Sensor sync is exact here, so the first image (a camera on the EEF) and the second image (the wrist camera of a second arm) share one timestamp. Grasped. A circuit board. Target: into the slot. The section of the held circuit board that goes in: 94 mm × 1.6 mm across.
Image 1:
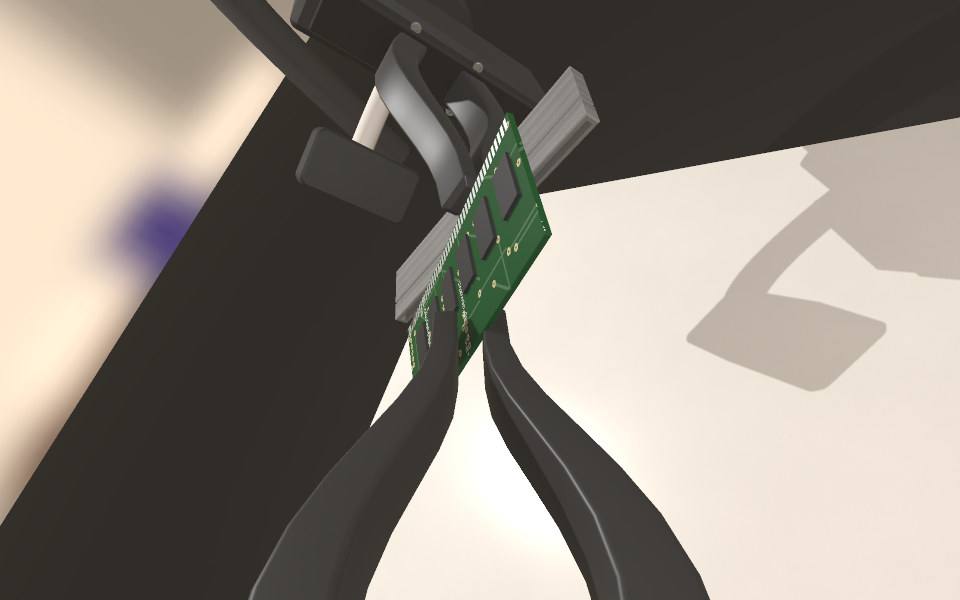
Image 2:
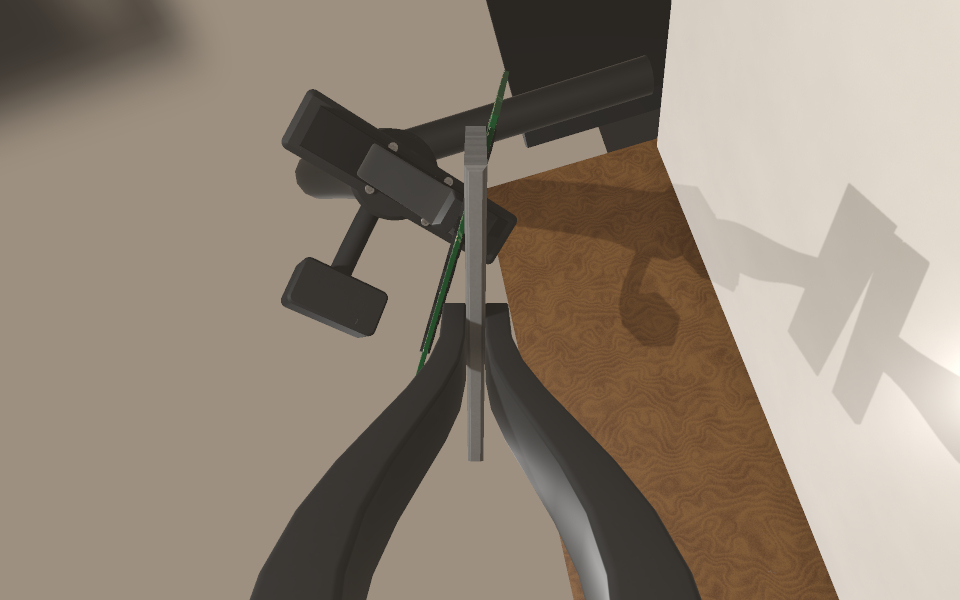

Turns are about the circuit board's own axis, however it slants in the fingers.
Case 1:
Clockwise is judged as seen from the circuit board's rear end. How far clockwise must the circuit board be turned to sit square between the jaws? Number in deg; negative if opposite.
-21
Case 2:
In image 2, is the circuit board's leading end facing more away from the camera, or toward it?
toward
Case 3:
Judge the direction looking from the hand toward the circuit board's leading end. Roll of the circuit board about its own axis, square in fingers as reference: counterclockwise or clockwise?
clockwise
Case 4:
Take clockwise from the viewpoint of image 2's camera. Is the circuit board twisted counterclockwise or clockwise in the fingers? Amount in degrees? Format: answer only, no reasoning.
21° counterclockwise
